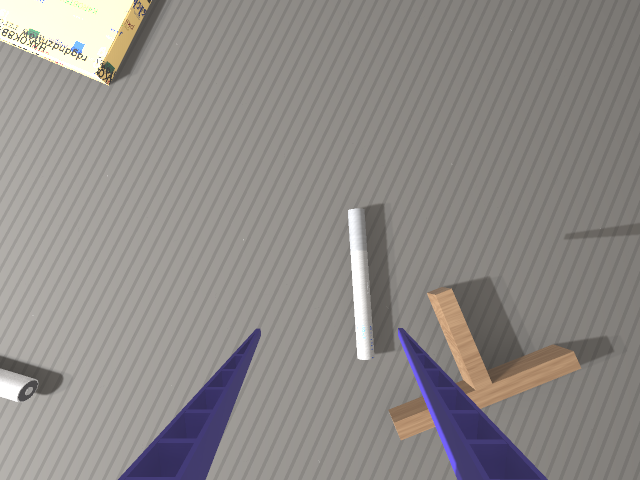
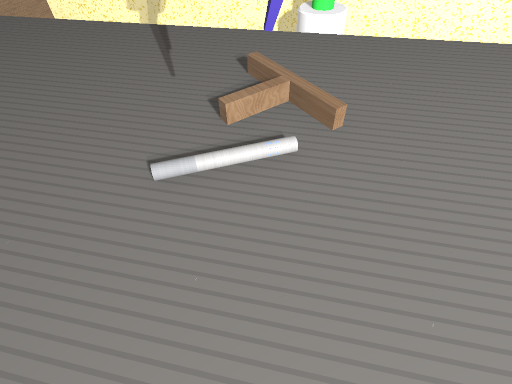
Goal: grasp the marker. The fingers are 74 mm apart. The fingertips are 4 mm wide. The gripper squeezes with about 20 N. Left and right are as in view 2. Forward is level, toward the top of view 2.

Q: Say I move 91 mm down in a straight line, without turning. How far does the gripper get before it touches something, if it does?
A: All the way
